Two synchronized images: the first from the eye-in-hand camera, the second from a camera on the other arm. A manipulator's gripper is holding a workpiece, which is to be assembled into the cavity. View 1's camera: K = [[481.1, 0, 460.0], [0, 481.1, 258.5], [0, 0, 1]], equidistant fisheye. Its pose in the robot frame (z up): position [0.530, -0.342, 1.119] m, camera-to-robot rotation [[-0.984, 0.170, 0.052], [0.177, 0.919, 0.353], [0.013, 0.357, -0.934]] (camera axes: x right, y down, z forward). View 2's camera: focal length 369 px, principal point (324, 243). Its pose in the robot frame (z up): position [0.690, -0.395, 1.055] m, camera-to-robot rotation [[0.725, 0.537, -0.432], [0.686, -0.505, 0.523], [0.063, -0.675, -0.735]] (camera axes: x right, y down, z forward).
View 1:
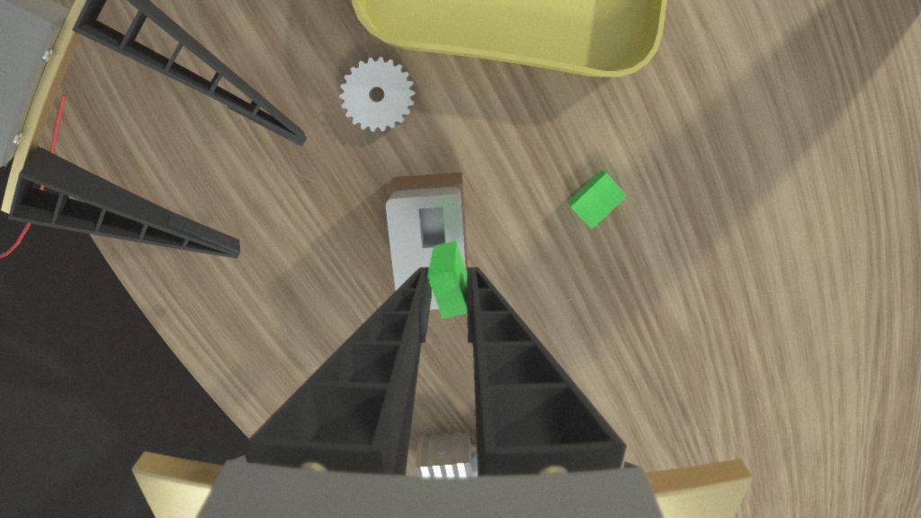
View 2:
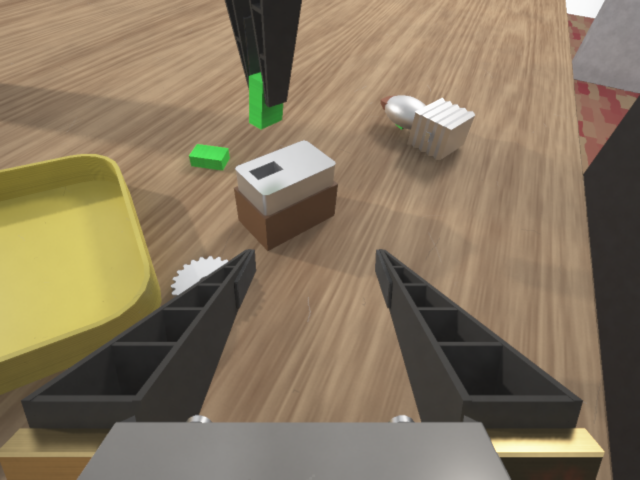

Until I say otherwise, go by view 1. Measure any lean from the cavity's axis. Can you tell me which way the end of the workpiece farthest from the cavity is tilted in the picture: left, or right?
Left

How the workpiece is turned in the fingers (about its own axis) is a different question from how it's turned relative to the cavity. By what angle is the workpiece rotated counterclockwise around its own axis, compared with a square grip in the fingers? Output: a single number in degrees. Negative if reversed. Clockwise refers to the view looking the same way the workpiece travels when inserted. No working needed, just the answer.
+16.0

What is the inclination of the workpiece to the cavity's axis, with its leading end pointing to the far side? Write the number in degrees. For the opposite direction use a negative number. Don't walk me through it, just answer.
-4.7

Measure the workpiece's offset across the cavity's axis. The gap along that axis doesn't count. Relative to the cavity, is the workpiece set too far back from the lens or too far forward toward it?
Too far back from the lens, 5.3 mm.

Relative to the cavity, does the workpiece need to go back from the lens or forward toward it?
Forward toward the lens, 5.3 mm.

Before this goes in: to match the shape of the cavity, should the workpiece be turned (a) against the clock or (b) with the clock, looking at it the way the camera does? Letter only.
b
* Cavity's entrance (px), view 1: (432, 227)
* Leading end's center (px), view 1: (451, 262)
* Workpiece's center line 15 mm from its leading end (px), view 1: (449, 281)
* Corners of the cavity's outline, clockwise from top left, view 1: (418, 208), (442, 206), (445, 246), (422, 248)
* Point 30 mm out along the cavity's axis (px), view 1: (428, 252)
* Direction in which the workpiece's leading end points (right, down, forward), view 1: [0.02, -0.43, 0.90]
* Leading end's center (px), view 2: (265, 121)
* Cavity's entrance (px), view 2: (266, 170)
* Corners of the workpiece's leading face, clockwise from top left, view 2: (248, 122), (270, 113), (282, 120), (261, 129)
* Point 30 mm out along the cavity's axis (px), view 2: (263, 123)
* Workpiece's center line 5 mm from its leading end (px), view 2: (266, 112)
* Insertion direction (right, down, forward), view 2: [-0.06, 0.68, 0.73]
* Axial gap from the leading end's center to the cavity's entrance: 25.3 mm
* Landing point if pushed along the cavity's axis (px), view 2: (268, 160)
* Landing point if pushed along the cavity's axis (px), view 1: (451, 241)

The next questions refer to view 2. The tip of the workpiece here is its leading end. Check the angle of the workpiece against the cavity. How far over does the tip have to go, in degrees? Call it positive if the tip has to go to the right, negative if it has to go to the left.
+4.9°

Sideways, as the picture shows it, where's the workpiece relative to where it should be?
Too far right
